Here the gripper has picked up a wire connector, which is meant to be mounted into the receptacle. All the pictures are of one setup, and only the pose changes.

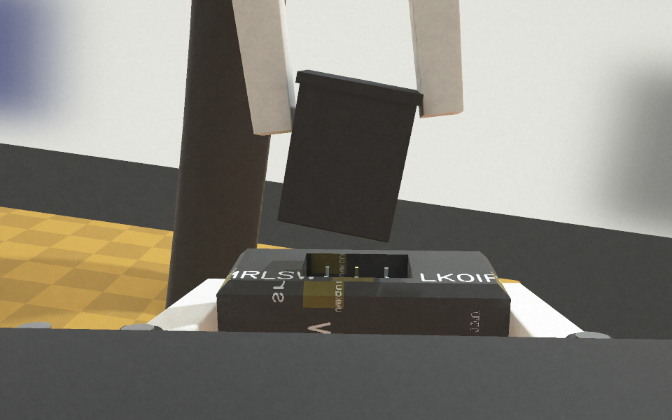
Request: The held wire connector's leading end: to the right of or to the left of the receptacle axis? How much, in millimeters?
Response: 4.1 mm left
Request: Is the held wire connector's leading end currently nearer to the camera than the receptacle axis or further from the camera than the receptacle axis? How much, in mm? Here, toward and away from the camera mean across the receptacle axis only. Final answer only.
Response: 0.6 mm nearer
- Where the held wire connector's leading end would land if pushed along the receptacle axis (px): (335, 265)

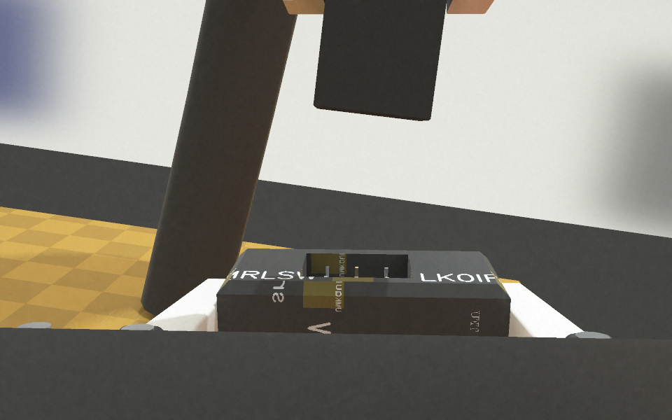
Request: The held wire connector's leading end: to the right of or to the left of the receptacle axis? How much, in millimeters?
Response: 2.3 mm right
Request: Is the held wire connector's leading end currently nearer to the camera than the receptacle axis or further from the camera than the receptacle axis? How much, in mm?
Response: 0.2 mm nearer
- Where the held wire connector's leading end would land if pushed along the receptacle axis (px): (368, 265)

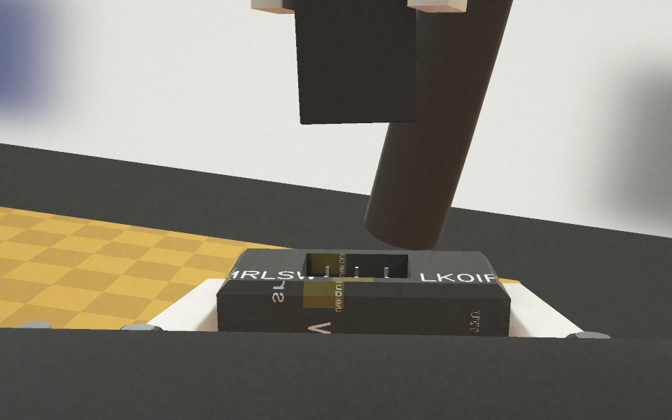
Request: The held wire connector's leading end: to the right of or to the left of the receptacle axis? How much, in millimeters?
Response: 0.1 mm right
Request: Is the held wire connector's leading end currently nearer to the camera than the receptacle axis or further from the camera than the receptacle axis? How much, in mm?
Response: 2.3 mm further
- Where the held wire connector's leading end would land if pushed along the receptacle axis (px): (357, 261)

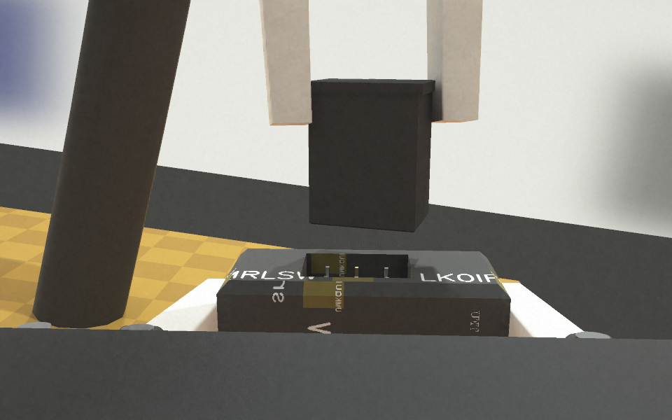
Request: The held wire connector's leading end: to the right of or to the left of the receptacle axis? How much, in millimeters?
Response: 2.6 mm right
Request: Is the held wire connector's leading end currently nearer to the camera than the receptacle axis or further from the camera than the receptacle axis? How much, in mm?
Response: 4.1 mm further
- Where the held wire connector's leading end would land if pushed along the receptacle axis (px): (369, 258)

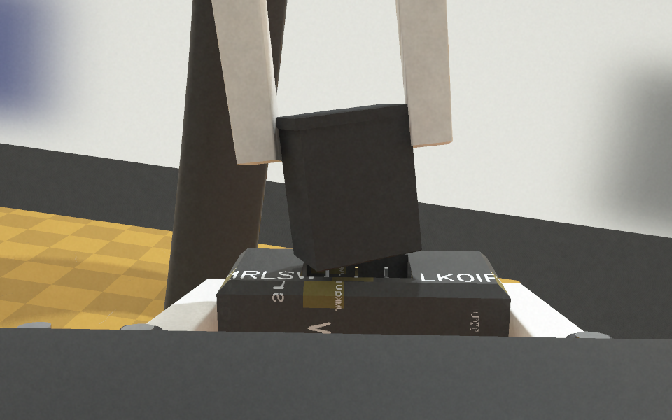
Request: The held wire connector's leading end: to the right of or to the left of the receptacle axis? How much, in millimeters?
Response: 0.1 mm left
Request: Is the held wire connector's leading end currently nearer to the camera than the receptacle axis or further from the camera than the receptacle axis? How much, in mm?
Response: 3.1 mm nearer
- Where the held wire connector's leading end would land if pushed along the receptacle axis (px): (356, 270)

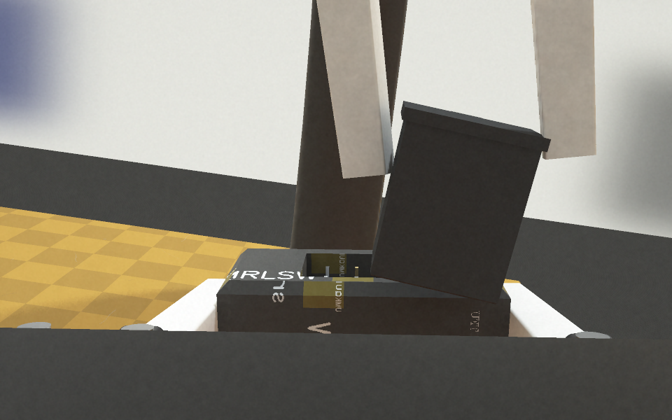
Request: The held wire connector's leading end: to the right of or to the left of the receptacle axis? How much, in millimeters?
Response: 13.7 mm right
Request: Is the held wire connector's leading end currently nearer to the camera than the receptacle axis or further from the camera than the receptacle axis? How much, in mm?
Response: 16.8 mm nearer
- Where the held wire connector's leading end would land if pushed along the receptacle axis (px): (430, 297)
